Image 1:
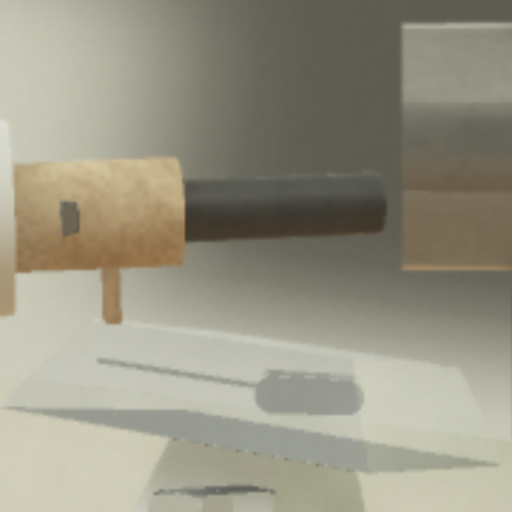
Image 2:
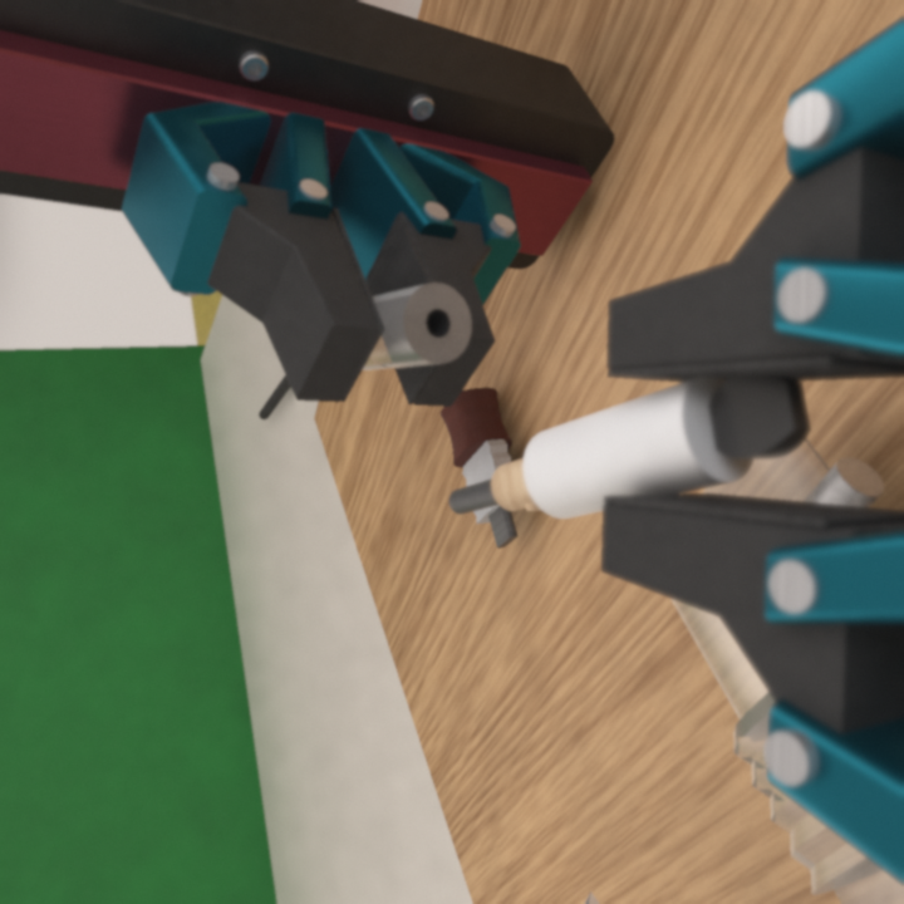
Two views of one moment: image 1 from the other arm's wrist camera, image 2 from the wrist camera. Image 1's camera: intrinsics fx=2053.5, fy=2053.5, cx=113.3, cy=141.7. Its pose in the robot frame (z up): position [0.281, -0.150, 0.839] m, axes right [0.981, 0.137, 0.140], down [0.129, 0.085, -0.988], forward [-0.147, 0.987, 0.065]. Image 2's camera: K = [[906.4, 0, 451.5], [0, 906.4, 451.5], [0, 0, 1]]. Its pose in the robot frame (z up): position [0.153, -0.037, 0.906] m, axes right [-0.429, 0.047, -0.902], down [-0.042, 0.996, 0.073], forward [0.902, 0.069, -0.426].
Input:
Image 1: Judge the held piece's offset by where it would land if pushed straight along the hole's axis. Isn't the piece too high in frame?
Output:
No
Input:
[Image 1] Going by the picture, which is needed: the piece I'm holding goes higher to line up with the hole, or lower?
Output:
higher
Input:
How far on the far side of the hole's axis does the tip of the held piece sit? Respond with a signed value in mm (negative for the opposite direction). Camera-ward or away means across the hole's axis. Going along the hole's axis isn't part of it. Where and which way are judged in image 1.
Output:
27.4
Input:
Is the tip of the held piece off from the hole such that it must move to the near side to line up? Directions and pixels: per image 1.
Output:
Yes
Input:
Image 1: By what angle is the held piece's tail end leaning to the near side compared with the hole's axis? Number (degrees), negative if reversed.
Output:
14
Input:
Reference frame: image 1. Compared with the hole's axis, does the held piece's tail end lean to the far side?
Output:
No
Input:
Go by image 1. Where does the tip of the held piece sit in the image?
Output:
(379, 203)
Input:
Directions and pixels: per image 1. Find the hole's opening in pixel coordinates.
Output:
(402, 146)
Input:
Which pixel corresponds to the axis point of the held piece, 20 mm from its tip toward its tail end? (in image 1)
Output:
(64, 216)
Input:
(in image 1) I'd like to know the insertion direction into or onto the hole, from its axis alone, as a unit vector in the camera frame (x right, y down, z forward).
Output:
[0.99, 0.00, -0.14]
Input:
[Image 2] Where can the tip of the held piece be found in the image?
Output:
(458, 502)
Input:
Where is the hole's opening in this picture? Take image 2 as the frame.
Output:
(438, 323)
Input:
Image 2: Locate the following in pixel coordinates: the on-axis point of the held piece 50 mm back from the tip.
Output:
(717, 428)
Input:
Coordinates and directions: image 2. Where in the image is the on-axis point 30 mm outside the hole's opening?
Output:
(565, 302)
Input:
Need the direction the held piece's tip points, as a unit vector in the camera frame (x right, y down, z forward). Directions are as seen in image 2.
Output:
[-0.56, 0.21, 0.80]
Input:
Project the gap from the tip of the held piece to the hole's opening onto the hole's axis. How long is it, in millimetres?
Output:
1.4 mm
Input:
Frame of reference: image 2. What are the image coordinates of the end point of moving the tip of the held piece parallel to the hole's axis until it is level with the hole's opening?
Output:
(454, 501)
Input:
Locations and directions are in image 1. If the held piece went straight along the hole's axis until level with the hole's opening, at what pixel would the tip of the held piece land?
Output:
(401, 203)
